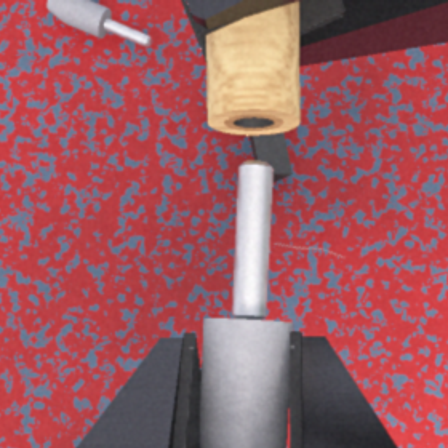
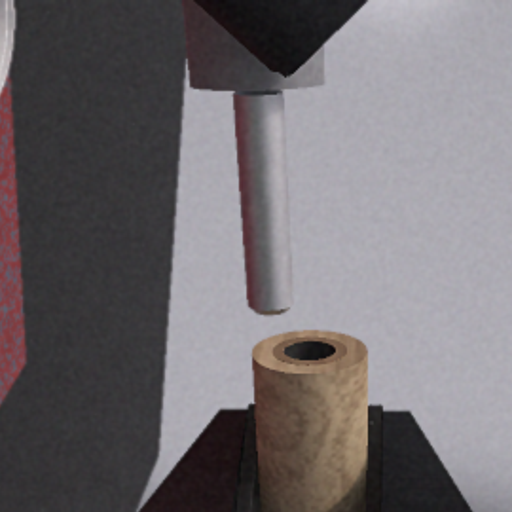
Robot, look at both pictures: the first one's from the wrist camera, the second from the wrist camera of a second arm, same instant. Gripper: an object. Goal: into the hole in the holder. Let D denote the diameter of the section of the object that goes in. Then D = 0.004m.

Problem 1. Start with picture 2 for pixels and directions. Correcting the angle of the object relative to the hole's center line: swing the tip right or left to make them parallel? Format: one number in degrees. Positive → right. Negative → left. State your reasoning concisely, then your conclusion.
Tip at (271,310)
10 mm back along its center line: (264,190)
If it were straight, that would be at (265,192)
The difference has a component of 1.6 px left
At about 12.33 px/mm, that's 1.6 / 12.33 = 0.1 mm
Its tail end leans asin(0.1 / 10) = 1° that way, so its tip points right
So: -1
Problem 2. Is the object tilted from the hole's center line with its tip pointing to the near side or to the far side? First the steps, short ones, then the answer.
Tip at (271,310)
10 mm back along its center line: (264,190)
If it were straight, that would be at (265,192)
The difference has a component of 1.9 px to the far side
At about 2.96 px/mm, that's 1.9 / 2.96 = 0.6 mm
Its tail end leans asin(0.6 / 10) = 3° that way, so its tip points to the near side
So: Near side
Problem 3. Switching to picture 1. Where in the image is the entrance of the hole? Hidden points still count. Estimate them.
(253,122)
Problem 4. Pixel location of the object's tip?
(256,163)
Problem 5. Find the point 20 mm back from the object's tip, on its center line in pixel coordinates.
(247,338)
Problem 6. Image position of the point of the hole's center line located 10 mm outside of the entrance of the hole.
(254,214)
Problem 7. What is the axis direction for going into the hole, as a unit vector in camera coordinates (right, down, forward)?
[-0.01, -1.00, -0.08]
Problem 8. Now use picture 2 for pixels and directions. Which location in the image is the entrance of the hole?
(309,350)
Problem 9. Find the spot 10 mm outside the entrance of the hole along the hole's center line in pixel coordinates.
(306,237)
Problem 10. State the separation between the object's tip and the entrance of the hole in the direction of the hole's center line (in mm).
3.7
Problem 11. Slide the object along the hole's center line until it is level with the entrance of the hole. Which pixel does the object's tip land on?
(273,350)
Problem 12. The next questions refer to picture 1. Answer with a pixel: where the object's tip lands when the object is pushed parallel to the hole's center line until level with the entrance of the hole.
(255,130)
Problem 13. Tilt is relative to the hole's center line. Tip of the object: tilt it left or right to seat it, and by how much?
Left by 3°
